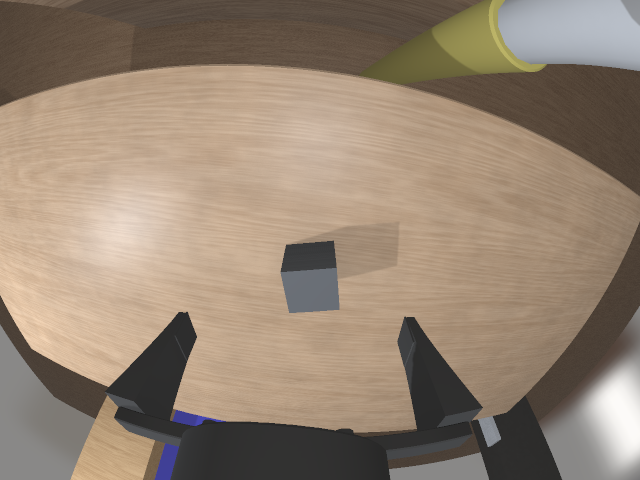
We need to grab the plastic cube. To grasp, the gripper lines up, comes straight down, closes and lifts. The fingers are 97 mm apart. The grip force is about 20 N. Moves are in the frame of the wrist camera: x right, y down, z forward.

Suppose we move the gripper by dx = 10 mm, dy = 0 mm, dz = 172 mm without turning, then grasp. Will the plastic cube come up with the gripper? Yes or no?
Yes

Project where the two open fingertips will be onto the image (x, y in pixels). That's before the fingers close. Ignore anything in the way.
(273, 277) and (364, 278)

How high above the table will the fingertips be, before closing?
23 mm
